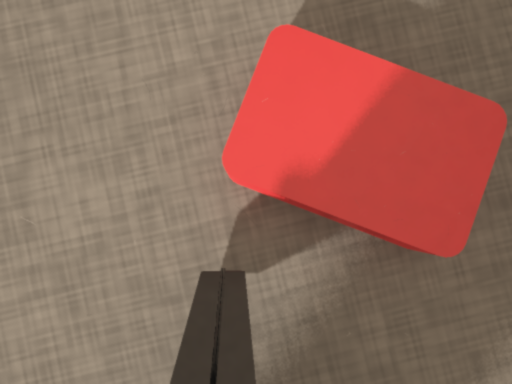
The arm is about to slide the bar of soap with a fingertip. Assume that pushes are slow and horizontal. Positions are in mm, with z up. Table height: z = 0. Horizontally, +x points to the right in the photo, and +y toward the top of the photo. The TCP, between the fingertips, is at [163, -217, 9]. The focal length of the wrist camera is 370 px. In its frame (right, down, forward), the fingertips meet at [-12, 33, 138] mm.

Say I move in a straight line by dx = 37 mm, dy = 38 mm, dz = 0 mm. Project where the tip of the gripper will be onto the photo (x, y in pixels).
[321, 180]

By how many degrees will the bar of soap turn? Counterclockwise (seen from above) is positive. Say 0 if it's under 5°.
0
